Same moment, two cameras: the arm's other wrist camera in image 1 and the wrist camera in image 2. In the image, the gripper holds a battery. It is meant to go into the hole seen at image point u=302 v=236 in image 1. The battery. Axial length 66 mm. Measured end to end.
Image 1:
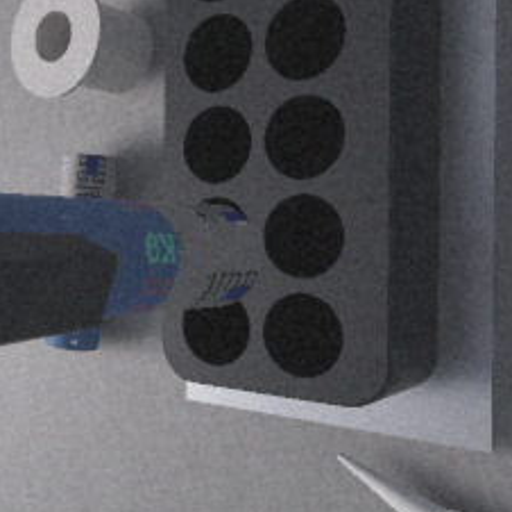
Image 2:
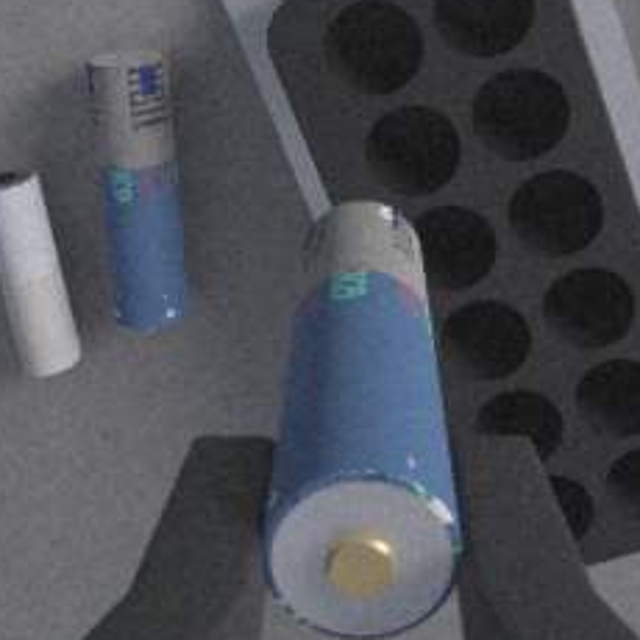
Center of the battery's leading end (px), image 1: (216, 255)
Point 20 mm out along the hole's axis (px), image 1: (260, 236)
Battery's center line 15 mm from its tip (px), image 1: (166, 256)
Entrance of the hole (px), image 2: (412, 151)
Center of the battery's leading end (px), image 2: (361, 255)
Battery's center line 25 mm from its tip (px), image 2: (361, 336)
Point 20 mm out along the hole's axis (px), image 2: (413, 187)
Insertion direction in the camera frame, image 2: [0.04, -0.27, 0.96]
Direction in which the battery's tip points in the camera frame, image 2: [0.00, -0.25, 0.97]
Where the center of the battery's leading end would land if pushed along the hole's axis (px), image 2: (372, 148)
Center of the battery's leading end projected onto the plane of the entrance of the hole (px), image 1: (334, 251)
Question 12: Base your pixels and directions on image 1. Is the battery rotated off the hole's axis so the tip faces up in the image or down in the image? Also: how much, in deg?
0°
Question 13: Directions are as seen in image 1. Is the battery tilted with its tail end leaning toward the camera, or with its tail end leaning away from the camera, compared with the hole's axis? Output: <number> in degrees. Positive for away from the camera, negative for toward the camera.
3
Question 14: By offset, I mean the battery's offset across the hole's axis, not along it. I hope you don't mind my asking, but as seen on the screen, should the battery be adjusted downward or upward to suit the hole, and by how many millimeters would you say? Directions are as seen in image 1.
Upward, 3.7 mm
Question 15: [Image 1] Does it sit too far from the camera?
No.
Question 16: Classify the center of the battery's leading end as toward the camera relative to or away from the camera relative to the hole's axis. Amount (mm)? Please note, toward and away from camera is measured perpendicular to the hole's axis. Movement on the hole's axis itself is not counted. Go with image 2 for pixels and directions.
0.3 mm toward
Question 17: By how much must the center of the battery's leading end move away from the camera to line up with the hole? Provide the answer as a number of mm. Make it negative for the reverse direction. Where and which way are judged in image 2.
0.3
